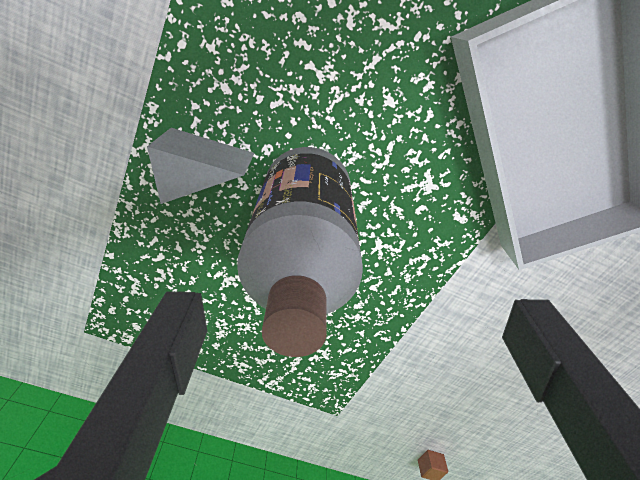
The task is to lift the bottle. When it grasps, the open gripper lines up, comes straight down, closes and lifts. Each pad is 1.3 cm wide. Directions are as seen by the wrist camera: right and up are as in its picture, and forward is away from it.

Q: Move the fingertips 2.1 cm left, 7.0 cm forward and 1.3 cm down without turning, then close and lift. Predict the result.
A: It's held firmly, and lifts cleanly.

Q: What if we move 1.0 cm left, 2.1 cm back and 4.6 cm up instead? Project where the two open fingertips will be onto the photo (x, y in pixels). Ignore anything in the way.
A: (127, 108) and (506, 116)

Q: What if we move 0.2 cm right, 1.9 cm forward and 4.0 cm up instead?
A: (228, 171) and (485, 176)

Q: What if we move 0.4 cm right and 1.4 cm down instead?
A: (221, 364) and (524, 370)

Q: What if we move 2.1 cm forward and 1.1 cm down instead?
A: (224, 335) and (476, 340)
